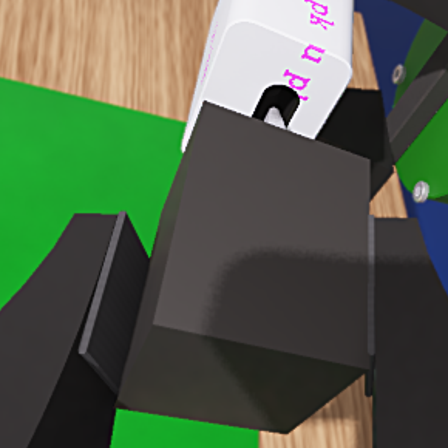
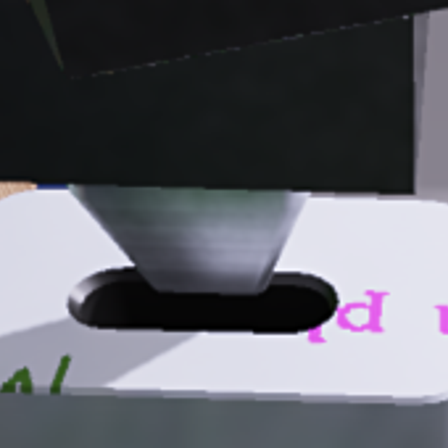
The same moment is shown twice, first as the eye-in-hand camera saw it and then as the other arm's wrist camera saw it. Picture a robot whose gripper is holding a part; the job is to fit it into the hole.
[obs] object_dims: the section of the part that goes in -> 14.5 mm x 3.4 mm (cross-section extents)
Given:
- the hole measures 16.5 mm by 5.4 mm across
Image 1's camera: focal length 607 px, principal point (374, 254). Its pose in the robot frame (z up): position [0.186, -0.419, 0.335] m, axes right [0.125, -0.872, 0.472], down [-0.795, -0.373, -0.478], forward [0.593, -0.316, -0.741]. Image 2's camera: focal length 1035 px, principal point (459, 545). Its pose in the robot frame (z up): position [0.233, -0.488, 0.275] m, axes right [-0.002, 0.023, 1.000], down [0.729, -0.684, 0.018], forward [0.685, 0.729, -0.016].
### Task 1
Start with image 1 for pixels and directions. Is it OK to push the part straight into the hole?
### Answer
Yes. It's lined up and straight, so guide it straight in.
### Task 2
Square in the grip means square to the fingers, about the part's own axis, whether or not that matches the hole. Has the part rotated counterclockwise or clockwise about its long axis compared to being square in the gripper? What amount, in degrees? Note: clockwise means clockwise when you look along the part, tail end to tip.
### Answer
26.2° clockwise
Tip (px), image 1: (268, 122)
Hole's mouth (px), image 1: (269, 120)
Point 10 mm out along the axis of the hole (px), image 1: (264, 161)
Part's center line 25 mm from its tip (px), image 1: (253, 235)
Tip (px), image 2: (209, 284)
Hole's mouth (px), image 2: (203, 299)
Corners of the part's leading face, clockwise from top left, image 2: (156, 274), (267, 278), (264, 294), (150, 291)
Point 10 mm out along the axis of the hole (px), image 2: (175, 159)
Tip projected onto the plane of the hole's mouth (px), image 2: (212, 296)
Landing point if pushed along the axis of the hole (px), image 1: (269, 118)
